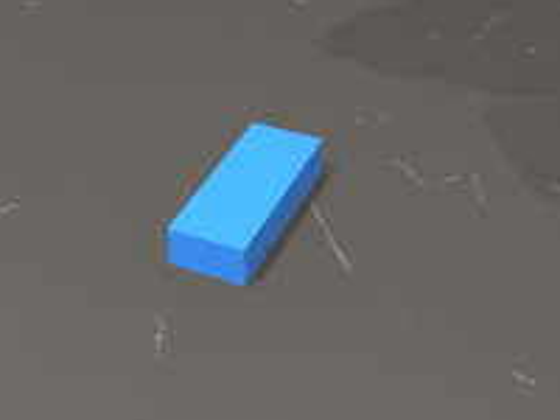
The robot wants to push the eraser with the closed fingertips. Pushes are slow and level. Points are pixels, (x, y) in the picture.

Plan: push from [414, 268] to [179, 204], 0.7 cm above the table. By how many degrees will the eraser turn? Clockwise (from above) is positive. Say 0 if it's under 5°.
60
